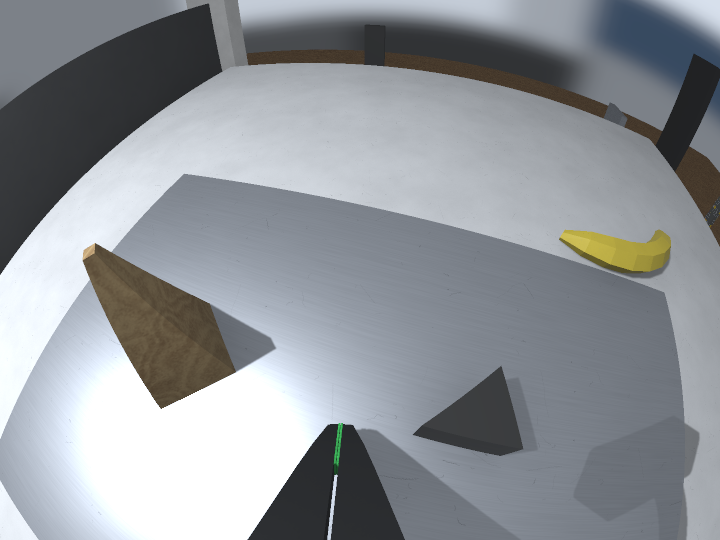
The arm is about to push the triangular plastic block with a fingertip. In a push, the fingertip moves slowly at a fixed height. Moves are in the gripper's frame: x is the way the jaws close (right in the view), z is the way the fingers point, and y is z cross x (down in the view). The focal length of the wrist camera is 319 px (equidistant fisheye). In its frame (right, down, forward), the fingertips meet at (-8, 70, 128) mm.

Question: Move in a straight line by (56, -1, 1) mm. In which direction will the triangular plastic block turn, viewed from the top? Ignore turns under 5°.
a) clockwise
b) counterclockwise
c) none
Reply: b

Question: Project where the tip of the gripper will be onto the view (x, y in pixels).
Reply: (464, 422)
